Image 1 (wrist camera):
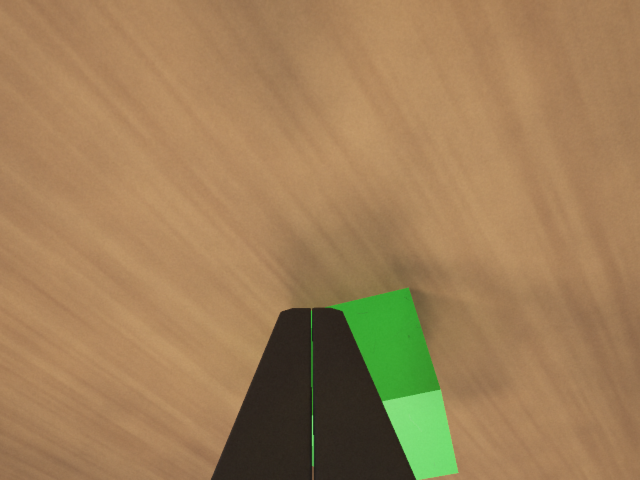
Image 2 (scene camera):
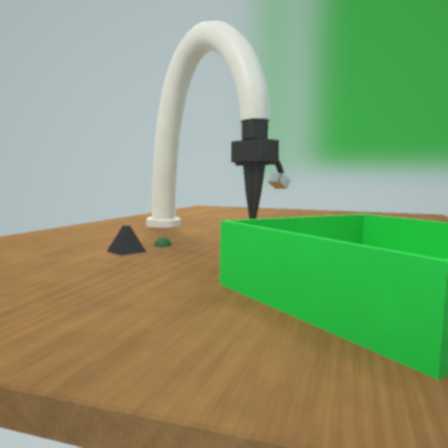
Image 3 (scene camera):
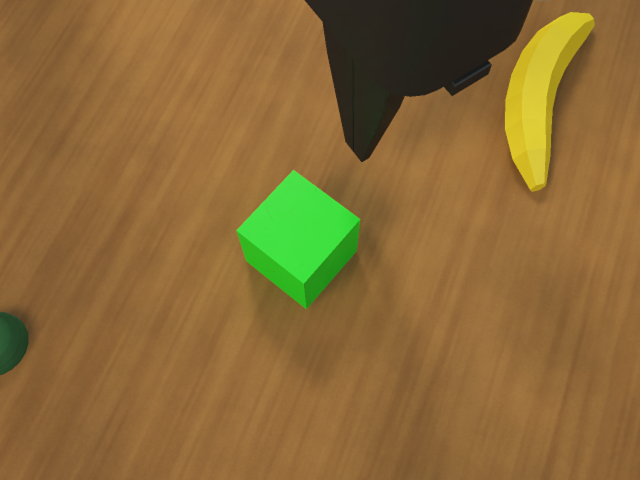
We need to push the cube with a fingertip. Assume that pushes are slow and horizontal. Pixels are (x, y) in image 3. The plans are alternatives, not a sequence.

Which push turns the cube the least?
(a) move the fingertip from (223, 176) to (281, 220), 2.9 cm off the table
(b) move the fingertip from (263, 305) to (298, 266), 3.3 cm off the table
(a)

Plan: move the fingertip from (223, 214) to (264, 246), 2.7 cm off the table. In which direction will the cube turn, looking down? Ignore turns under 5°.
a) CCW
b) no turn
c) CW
a

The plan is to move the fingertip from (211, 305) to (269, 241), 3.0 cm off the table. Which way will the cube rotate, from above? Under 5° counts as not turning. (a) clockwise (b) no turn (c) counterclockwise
a

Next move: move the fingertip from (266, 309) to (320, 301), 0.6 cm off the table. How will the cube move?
It slides, and turns counterclockwise by about 25° (seen from above).

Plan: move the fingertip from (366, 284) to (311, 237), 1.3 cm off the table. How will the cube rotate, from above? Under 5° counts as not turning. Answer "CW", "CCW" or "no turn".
CCW

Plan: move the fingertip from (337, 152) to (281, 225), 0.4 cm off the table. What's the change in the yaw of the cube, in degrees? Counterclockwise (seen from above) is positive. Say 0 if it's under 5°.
19
